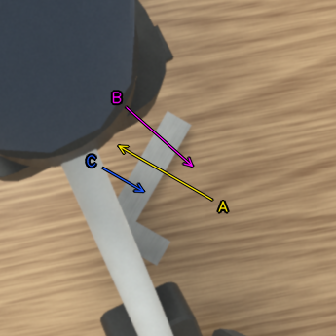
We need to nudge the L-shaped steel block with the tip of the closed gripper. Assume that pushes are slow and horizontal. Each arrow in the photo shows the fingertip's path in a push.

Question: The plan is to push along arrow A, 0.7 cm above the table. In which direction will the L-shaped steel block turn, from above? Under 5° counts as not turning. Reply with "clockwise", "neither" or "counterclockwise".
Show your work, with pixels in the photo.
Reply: The push goes from (212, 199) to (119, 146).
In the photo, it goes mostly left.
The center of mass is at (144, 193).
The push's line passes above the center of mass.
Pushing left, above the center of mass, turns it counterclockwise.
Answer: counterclockwise
